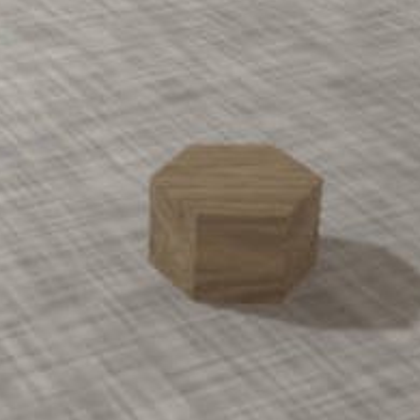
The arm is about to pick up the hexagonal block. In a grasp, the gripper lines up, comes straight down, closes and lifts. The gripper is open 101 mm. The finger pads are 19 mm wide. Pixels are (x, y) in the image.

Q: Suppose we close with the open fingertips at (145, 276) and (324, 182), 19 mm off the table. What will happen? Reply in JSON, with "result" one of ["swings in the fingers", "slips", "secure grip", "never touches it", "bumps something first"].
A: {"result": "secure grip"}
